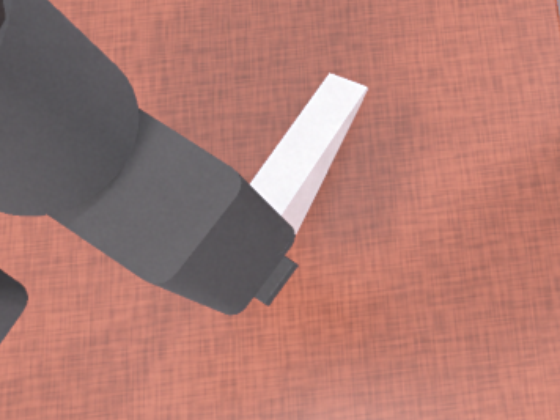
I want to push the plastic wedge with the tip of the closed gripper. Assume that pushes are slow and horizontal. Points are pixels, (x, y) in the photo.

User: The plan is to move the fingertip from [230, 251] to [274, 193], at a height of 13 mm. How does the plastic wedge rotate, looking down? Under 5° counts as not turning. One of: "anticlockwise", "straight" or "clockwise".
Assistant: straight
